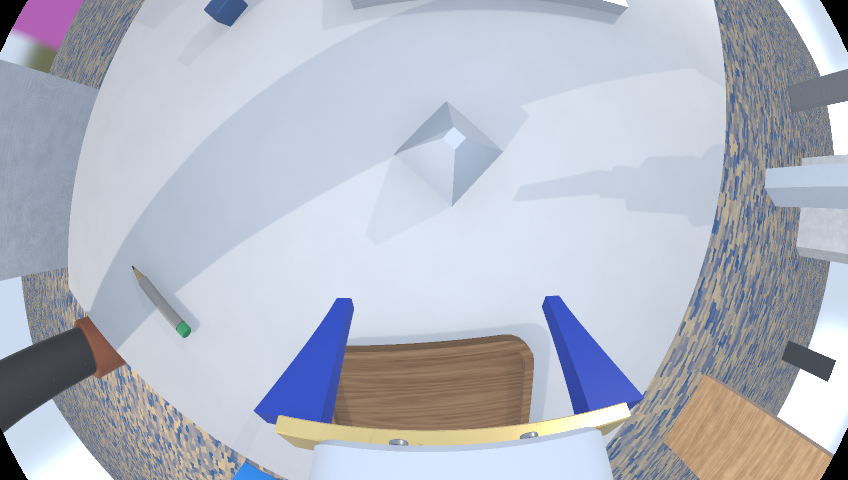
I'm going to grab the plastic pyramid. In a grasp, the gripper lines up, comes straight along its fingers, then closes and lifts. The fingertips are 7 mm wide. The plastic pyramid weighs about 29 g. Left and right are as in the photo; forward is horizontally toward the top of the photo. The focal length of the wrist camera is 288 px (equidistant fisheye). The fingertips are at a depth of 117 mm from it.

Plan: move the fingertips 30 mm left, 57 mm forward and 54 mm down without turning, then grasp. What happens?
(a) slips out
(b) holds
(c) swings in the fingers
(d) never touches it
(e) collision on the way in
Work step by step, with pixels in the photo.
Open fingertips: [325, 182] and [462, 180]
Their height above the table: 10 mm
Way in: a finger hits the plastic pyramid at [462, 176].
Answer: e

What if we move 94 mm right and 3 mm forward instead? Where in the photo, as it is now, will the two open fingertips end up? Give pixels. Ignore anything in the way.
[567, 294] and [682, 282]

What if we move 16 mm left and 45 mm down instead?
[345, 279] and [487, 279]
